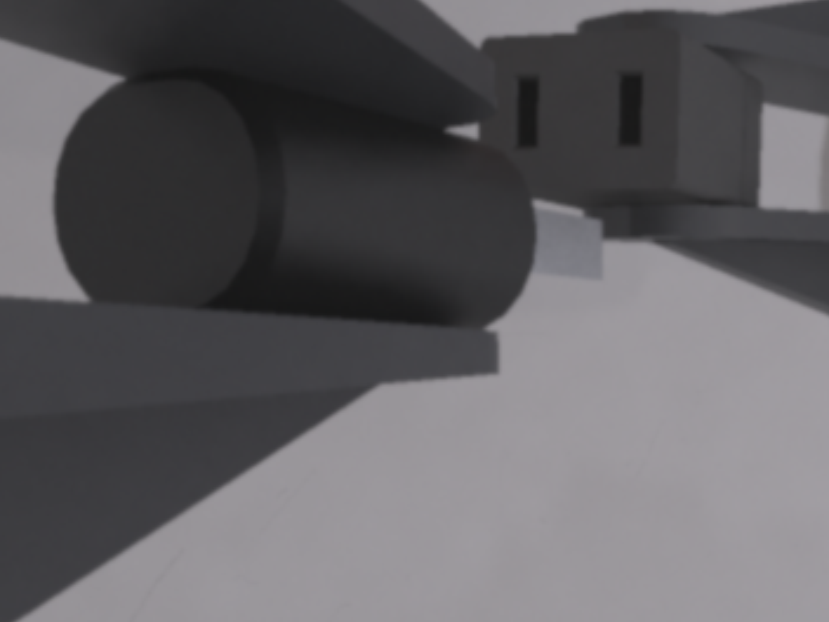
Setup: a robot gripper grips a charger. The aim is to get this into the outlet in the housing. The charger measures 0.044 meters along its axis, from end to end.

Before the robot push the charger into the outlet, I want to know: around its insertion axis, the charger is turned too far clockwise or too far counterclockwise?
Too far counterclockwise

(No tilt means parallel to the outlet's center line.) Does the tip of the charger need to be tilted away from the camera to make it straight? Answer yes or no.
yes

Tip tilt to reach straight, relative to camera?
4° away from the camera.

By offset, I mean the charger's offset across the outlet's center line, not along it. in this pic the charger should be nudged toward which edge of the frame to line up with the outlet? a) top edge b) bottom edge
a
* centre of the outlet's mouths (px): [575, 110]
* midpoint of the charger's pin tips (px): [549, 253]
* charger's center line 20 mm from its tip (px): [410, 234]
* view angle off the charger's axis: 38 degrees
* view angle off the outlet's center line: 34 degrees
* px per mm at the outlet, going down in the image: 9.3
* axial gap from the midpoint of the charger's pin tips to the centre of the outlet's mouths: 1.0 mm
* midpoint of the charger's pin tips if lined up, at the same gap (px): [570, 108]
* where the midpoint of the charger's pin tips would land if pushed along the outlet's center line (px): [554, 254]
